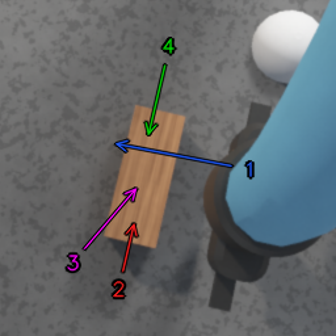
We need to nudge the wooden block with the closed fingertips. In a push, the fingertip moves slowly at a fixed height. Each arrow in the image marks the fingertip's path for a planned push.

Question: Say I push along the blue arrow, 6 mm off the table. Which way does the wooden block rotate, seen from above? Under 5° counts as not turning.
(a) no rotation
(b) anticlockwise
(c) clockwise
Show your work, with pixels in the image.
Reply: The push goes from (231, 166) to (116, 143).
In the image, it goes mostly left.
The center of mass is at (144, 177).
The push's line passes above the center of mass.
Pushing left, above the center of mass, turns it counterclockwise.
Answer: b
